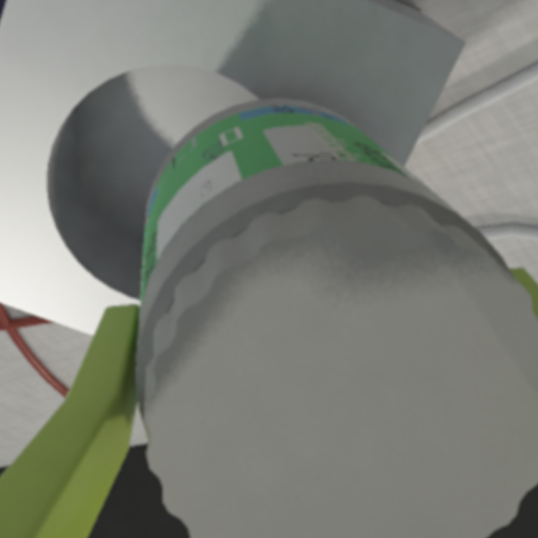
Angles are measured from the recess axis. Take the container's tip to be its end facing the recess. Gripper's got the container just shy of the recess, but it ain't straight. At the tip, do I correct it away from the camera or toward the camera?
Toward
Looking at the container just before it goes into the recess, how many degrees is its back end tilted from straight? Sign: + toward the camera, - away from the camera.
+4.3°
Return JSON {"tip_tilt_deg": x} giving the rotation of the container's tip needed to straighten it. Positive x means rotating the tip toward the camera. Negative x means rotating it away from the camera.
{"tip_tilt_deg": 4.3}
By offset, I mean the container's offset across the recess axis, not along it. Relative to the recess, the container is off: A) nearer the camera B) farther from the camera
B
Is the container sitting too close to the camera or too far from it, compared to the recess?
Too far
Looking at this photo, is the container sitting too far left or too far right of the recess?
It's sitting too far right.
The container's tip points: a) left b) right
a
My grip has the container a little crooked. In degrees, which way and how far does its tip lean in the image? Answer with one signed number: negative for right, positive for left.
4.4°
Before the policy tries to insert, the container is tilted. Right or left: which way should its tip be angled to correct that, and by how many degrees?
Right, 4.4 degrees
